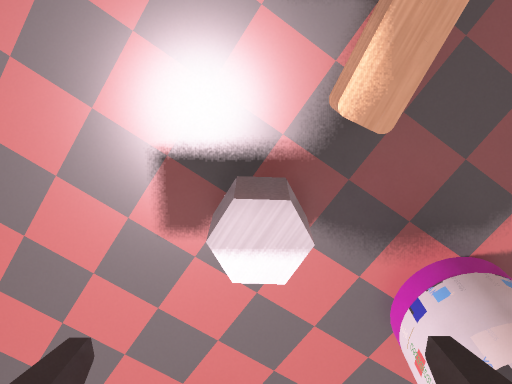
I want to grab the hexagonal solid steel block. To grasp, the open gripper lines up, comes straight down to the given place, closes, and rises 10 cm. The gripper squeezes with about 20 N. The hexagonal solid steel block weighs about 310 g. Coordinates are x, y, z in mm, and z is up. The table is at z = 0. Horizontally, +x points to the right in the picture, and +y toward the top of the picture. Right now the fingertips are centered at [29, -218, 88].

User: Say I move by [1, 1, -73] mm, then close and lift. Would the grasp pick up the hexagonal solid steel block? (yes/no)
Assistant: yes

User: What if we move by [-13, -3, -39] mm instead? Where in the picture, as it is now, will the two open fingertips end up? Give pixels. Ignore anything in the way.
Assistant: [99, 277] and [348, 276]
